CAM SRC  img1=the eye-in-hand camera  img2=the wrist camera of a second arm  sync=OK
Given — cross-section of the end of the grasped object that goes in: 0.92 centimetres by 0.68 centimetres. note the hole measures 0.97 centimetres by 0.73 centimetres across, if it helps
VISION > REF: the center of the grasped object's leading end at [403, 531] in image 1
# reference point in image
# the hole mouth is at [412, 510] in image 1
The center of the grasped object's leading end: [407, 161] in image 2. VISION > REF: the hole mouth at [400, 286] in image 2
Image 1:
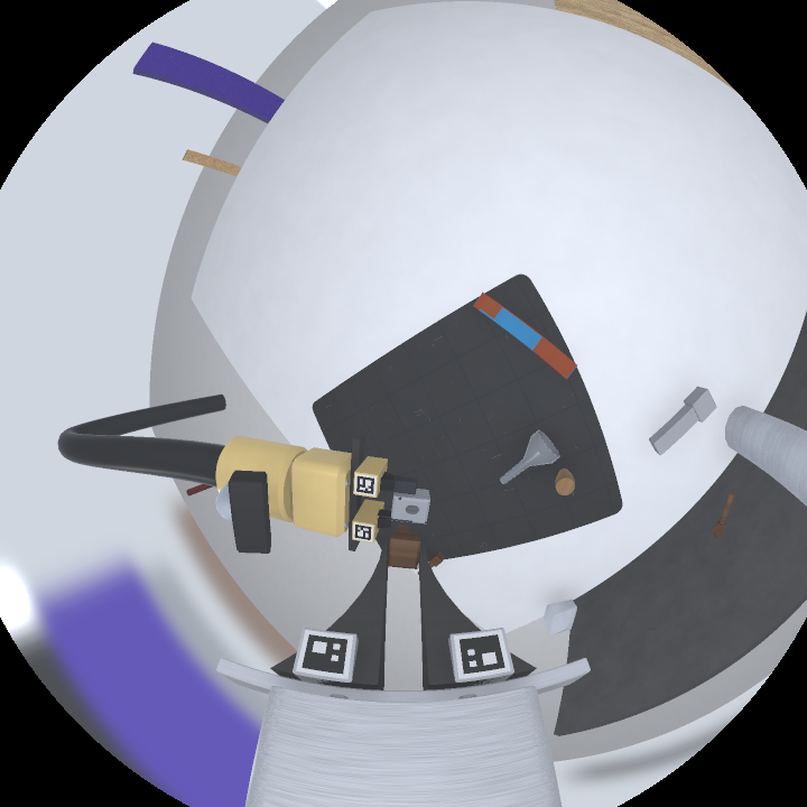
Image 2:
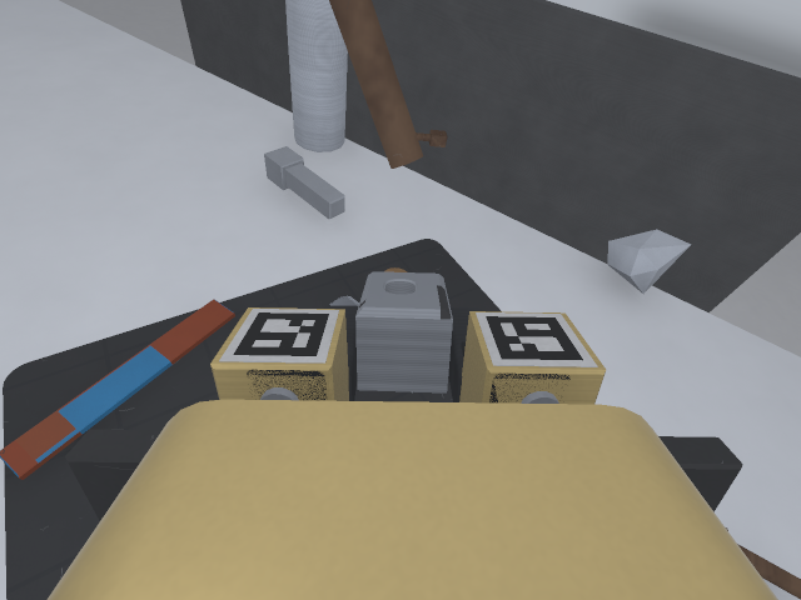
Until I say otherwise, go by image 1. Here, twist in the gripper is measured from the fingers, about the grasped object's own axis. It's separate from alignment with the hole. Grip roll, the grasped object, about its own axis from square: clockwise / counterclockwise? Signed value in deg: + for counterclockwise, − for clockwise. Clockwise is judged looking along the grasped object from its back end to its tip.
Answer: -6

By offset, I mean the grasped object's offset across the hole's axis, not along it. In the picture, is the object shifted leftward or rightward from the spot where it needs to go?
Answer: It's shifted leftward.

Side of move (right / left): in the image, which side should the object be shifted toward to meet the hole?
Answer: Right

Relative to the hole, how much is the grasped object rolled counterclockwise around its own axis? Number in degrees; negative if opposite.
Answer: 1

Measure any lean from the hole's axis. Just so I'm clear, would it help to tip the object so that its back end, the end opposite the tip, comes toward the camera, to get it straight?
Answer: No

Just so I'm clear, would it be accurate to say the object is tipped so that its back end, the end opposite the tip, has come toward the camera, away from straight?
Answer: Yes
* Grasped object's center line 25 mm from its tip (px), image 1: [403, 538]
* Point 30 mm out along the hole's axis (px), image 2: [403, 154]
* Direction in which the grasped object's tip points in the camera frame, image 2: [0.35, 0.85, 0.38]
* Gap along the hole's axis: 29 mm
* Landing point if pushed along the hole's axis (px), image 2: [403, 295]
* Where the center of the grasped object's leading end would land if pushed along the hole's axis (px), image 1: [404, 510]

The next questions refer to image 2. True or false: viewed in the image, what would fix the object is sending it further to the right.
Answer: False

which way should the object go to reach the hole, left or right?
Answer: left
